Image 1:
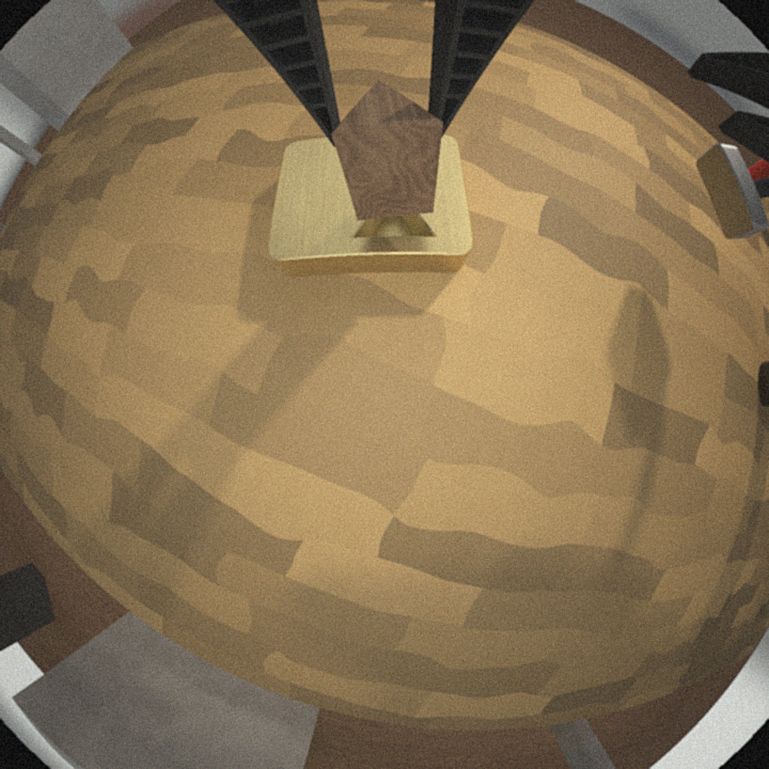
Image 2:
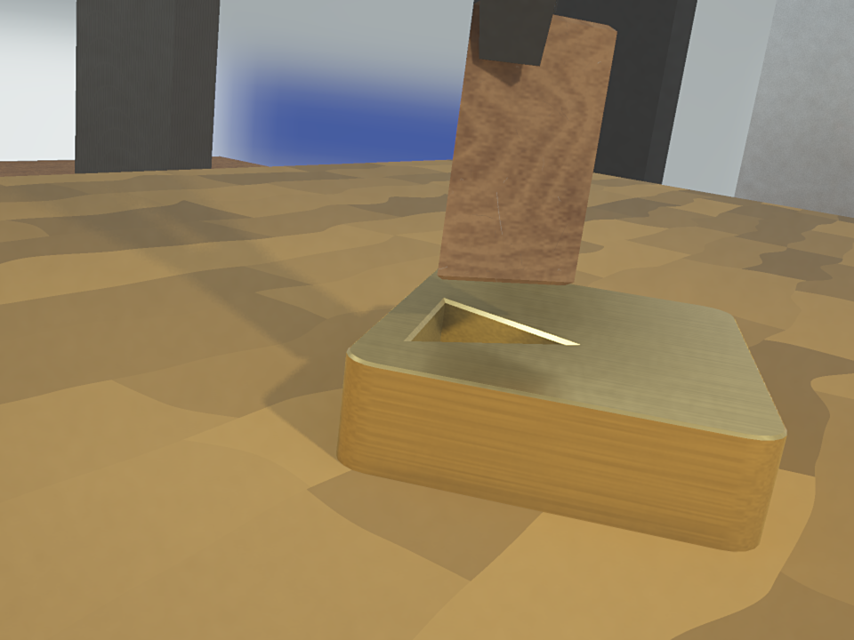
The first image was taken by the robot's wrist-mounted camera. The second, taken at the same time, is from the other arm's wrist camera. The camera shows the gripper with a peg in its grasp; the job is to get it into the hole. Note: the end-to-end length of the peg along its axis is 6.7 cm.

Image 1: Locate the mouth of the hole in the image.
(393, 216)
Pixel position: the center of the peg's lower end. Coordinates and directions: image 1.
(393, 200)
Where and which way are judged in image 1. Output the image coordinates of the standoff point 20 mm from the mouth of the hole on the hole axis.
(393, 196)
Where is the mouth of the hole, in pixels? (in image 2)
(476, 326)
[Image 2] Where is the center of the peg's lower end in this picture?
(487, 273)
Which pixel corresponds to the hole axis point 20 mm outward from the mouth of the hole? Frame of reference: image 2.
(486, 255)
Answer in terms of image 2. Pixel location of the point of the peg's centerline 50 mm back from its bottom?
(515, 83)
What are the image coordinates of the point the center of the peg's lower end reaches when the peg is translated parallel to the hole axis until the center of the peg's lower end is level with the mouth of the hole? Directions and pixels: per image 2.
(479, 327)
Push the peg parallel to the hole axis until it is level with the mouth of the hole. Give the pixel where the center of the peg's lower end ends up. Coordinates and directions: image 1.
(393, 215)
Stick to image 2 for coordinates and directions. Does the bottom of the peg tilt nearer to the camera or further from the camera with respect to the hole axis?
Nearer
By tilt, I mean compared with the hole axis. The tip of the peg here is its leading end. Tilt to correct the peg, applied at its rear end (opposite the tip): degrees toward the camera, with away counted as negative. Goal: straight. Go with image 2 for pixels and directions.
3°
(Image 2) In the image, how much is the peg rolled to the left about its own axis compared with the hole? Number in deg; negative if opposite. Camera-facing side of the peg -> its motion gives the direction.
-5
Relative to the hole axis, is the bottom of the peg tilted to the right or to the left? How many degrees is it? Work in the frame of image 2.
0°
